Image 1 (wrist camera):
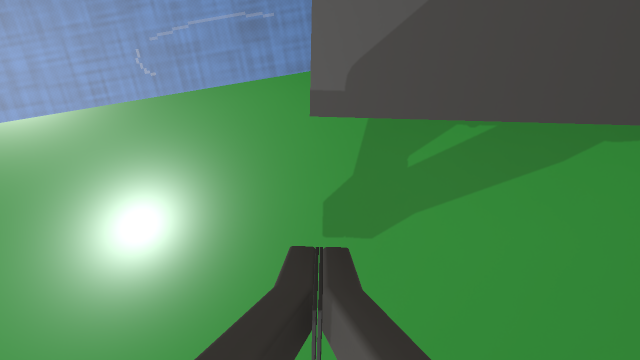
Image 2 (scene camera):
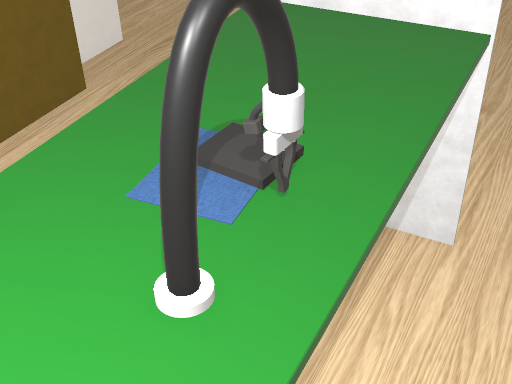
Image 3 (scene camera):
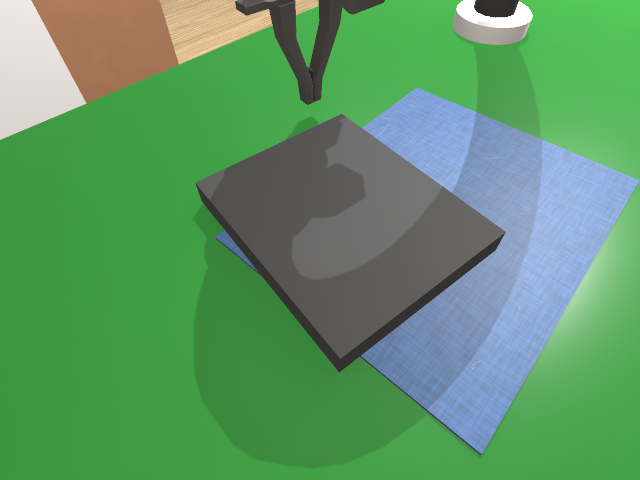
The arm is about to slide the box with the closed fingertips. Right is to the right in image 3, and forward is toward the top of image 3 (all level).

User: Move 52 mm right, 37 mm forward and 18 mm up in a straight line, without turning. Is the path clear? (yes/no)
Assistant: yes
